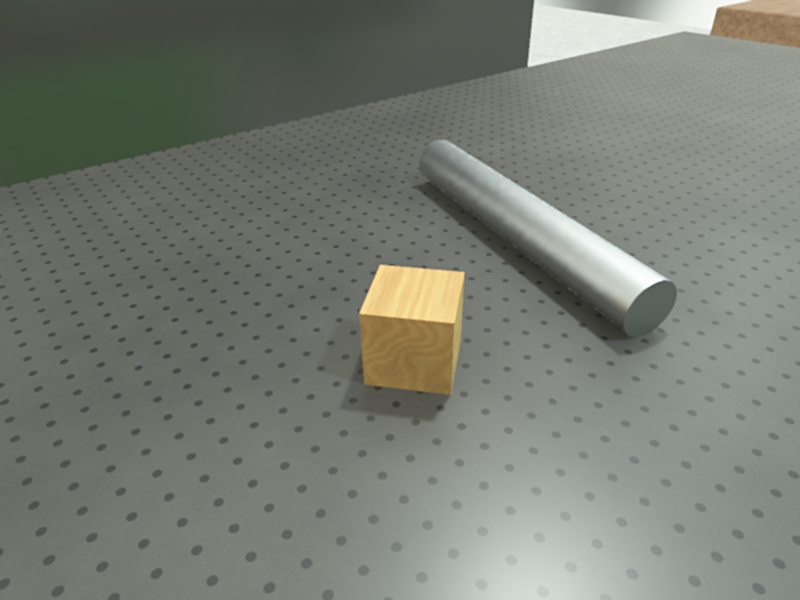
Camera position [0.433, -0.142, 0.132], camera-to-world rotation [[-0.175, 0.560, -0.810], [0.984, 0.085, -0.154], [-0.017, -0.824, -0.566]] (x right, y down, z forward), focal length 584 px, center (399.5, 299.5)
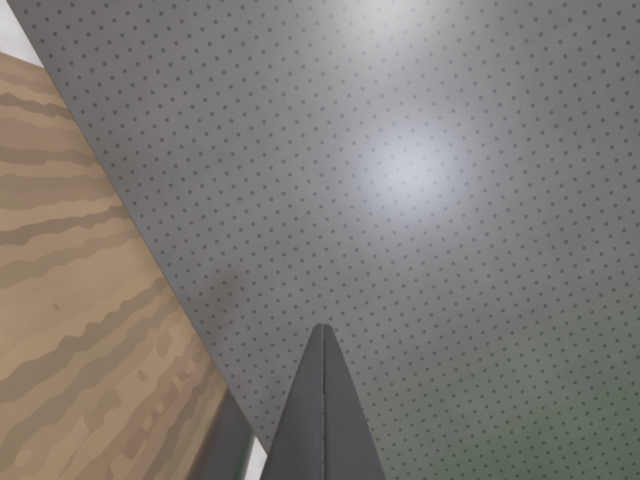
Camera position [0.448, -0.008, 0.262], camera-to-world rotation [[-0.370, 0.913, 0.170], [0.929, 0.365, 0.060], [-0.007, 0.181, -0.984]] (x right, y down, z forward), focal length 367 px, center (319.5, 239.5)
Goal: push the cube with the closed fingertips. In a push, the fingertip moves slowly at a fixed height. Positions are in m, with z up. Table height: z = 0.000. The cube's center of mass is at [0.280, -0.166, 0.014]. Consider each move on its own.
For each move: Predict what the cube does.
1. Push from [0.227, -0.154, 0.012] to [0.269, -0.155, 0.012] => It slides, and turns clockwise by about 25° (seen from above).
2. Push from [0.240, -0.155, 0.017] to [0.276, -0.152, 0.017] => It slides, and turns clockwise by about 40° (seen from above).
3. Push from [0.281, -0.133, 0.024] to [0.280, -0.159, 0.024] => It slides along with almost no turn.
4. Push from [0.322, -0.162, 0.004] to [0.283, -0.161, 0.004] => It slides, and turns counterclockwise by about 25° (seen from above).
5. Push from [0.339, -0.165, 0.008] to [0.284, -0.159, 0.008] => It slides, and turns counterclockwise by about 25° (seen from above).
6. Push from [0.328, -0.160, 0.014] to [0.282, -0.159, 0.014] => It slides, and turns counterclockwise by about 30° (seen from above).
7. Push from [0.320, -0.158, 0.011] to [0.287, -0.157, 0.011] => It slides, and turns counterclockwise by about 20° (seen from above).
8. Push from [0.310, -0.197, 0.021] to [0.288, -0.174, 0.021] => It slides along with almost no turn.
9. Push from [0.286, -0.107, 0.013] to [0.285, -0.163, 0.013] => It slides, and turns clockwise by about 30° (seen from above).
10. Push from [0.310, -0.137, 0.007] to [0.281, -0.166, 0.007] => It slides along with almost no turn.
